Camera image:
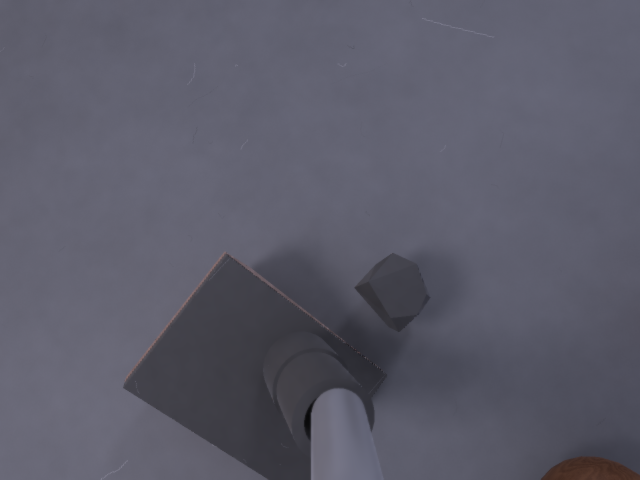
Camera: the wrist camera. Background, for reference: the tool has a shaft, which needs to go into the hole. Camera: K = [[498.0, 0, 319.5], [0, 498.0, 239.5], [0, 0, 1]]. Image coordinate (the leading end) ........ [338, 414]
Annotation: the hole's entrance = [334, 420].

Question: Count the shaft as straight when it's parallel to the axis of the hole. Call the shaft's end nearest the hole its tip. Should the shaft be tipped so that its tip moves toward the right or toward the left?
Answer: Its tip should move toward the left.

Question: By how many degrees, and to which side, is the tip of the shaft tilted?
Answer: 13° to the right

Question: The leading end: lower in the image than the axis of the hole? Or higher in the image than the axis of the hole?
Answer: Higher

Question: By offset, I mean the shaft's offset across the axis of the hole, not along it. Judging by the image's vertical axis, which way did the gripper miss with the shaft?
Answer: Up
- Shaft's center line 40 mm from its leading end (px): [345, 464]
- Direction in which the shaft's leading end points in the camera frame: [-0.02, -0.07, 1.00]
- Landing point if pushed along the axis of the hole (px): [335, 409]
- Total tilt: 13 degrees
